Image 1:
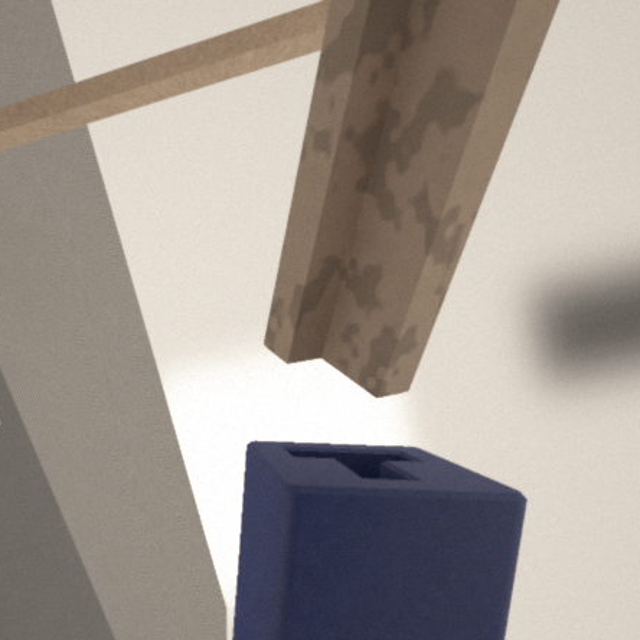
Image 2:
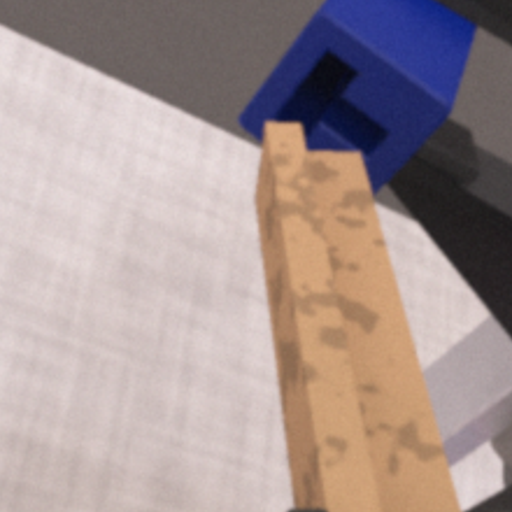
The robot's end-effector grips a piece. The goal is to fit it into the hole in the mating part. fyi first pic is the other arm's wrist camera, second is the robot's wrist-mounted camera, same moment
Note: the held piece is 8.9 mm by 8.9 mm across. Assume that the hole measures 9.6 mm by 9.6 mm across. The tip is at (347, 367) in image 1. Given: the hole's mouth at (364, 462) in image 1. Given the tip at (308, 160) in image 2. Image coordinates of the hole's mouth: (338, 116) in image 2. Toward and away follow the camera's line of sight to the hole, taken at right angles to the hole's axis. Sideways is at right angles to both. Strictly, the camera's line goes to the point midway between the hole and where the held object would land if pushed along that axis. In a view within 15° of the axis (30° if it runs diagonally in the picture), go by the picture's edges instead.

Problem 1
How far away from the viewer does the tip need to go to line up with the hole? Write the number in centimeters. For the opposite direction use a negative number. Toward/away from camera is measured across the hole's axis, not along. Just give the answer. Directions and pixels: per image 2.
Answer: -0.18

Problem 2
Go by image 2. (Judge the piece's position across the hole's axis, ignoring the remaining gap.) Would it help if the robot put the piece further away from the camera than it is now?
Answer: No

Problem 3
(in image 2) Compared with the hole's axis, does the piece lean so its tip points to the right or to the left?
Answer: left

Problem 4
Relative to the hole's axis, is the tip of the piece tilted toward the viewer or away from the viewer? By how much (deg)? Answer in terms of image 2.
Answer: 2.5° toward

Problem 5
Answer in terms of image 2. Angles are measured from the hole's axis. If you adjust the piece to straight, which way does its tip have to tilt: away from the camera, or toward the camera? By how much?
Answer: Away from the camera, 2.5 degrees

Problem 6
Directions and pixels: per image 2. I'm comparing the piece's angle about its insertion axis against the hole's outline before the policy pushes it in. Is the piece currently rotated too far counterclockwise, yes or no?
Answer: Yes.

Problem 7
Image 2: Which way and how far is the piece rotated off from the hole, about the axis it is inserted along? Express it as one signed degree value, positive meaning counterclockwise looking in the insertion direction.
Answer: +25.5°
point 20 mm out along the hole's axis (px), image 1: (394, 177)
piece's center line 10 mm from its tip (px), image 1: (390, 226)
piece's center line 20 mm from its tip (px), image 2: (344, 333)
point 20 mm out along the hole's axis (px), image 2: (280, 219)
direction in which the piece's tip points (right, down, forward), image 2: [-0.02, -0.64, 0.77]
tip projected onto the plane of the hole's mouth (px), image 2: (326, 129)
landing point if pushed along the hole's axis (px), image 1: (338, 460)
